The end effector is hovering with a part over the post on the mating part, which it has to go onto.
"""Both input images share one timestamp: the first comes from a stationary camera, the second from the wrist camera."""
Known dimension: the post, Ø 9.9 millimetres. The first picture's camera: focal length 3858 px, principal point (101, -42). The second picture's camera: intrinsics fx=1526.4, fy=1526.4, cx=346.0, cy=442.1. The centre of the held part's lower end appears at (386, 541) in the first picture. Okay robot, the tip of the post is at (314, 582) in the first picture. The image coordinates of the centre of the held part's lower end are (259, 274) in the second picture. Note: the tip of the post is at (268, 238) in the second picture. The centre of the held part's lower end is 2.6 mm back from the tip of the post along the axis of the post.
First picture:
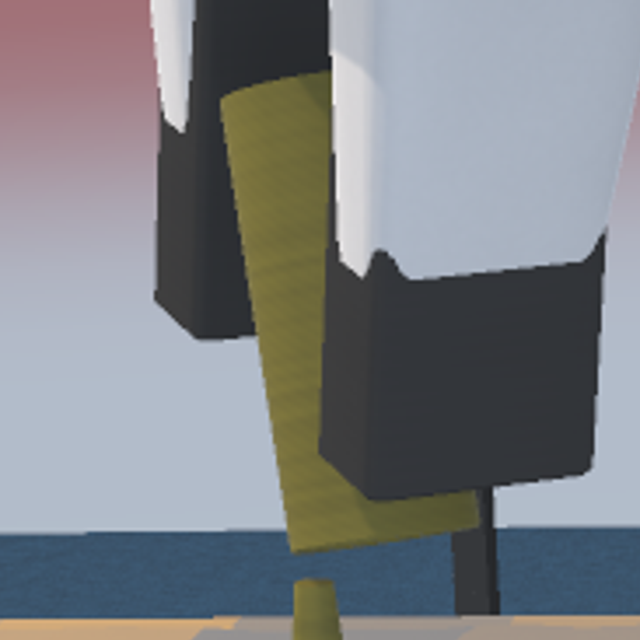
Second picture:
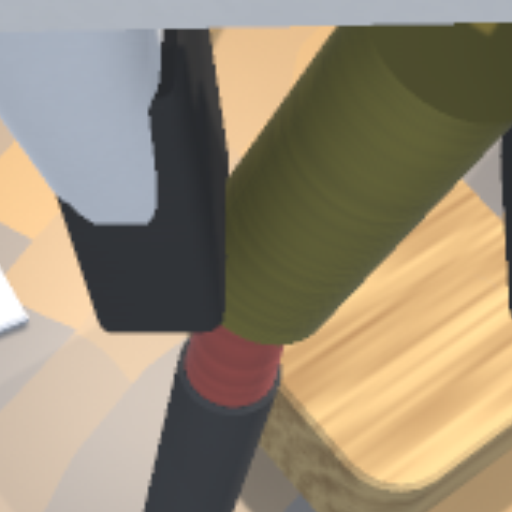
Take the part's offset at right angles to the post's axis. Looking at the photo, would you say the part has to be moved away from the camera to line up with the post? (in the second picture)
Yes
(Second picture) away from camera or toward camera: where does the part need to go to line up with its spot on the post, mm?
away from camera, 5.7 mm
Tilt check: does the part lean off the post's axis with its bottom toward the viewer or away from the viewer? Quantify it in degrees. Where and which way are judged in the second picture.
4° toward
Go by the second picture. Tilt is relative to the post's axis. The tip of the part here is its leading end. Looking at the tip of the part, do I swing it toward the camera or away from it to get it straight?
Away
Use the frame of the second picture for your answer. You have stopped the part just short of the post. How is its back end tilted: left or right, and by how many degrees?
Right, 14°
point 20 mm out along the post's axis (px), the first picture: (298, 320)
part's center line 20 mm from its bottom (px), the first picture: (344, 280)
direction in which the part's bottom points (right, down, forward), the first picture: [0.15, 0.97, -0.18]
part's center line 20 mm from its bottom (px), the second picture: (359, 153)
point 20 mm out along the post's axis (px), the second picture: (307, 106)
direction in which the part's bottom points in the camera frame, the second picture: [-0.44, 0.39, 0.81]
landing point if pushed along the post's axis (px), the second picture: (254, 289)
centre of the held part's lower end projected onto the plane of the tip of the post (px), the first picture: (388, 575)
